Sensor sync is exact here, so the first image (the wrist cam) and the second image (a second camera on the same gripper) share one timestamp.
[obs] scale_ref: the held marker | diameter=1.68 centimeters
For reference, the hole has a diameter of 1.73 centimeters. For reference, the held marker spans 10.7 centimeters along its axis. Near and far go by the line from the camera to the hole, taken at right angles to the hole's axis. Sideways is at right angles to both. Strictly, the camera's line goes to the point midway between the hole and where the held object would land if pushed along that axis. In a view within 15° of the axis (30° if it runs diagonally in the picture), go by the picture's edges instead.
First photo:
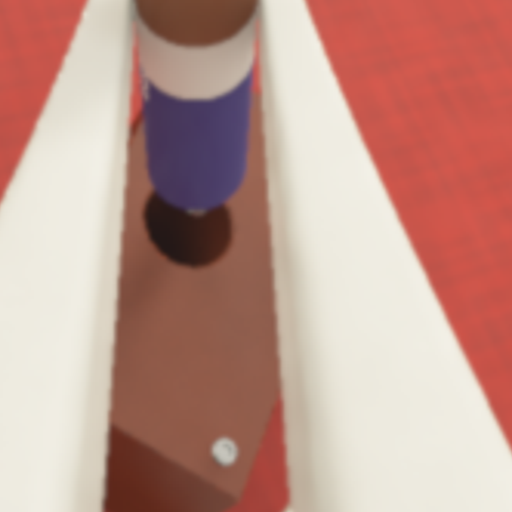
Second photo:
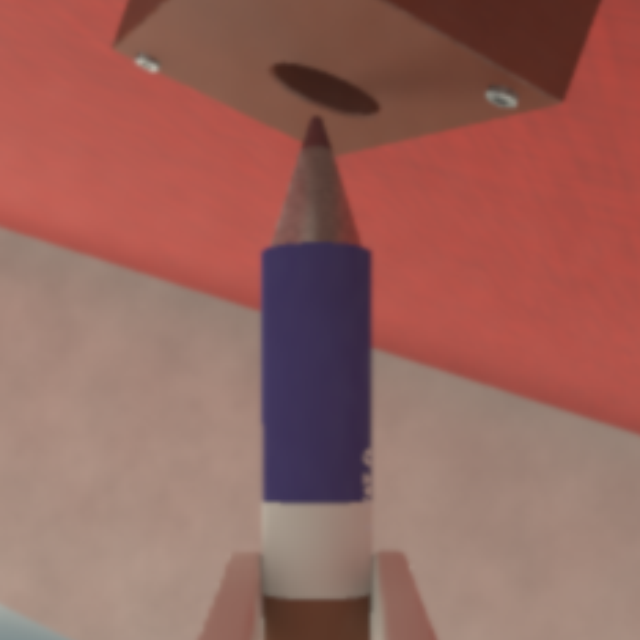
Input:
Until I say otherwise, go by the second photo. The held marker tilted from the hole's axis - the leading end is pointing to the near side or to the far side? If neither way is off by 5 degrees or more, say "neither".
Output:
neither
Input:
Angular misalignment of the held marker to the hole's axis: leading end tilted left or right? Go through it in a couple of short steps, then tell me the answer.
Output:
Leading end at (316, 117)
50 mm back along its center line: (317, 449)
If it were straight, that would be at (204, 430)
The difference has a component of 111.7 px right
At about 6.56 px/mm, that's 111.7 / 6.56 = 17.0 mm
Its tail end leans asin(17.0 / 50) = 20° that way, so its leading end points left
Answer: left
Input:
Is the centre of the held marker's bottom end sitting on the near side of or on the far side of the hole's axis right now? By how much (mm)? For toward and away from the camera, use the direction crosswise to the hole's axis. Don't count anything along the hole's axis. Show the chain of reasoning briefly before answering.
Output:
The second photo: leading end at (316, 117), hole at (325, 92)
The first photo: leading end at (196, 212), hole at (189, 220)
Let g be the gap along the axis, d the offset away from the second photo's camera, and s the offset to the right in the second photo
s ≈ 0.0 mm
In the second photo it looks 3.9 mm out along the axis: 0.96 g + 0.28 d = 3.9
In the first photo it looks 2.0 mm out along the axis: 0.51 g + 0.73 d - 0.45 s = 2.0
Solving: g = 4.1 mm, d = -0.1 mm
Answer: near side, 0.1 mm
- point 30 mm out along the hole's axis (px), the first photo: (250, 149)
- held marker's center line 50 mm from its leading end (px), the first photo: (196, 74)
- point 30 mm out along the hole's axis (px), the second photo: (257, 281)
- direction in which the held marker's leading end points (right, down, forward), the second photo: [0.00, -1.00, -0.04]
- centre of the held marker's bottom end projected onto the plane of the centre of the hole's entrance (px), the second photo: (325, 92)
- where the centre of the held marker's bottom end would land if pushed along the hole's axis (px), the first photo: (189, 220)
